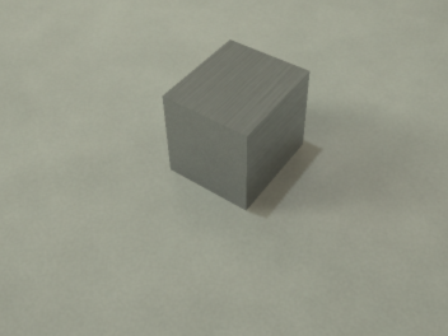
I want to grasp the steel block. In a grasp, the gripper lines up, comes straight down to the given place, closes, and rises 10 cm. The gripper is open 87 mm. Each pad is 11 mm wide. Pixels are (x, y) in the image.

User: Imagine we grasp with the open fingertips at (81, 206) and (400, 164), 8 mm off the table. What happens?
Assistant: A finger catches its edge, and pushes it aside.
